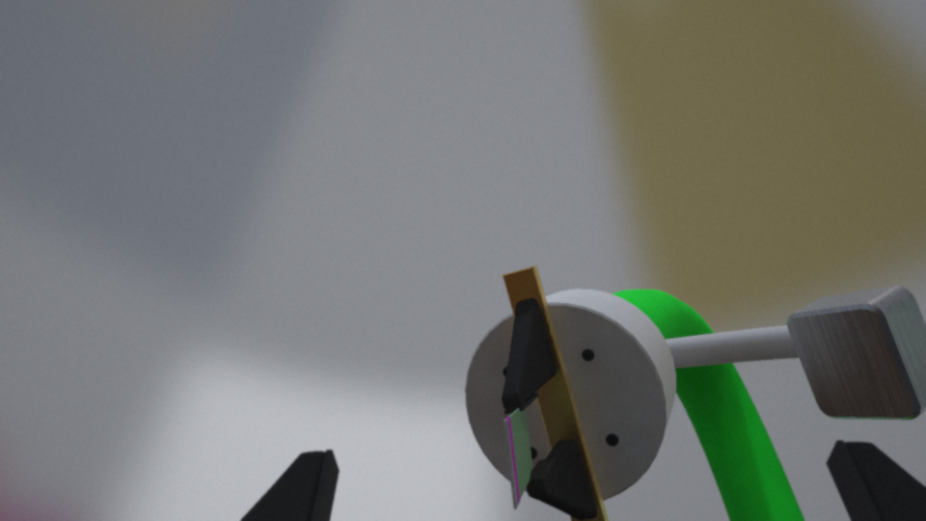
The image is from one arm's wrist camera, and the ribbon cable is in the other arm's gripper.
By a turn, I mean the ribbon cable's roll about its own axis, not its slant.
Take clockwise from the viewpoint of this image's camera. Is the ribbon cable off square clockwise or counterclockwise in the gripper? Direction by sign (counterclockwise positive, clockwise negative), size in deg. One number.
-8

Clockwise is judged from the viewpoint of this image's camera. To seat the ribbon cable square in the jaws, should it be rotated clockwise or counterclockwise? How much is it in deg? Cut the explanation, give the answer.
Counterclockwise, 8°

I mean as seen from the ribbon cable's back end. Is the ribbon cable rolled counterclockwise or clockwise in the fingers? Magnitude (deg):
Counterclockwise, 8°

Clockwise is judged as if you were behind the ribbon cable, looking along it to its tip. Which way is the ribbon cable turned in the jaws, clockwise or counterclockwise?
Counterclockwise
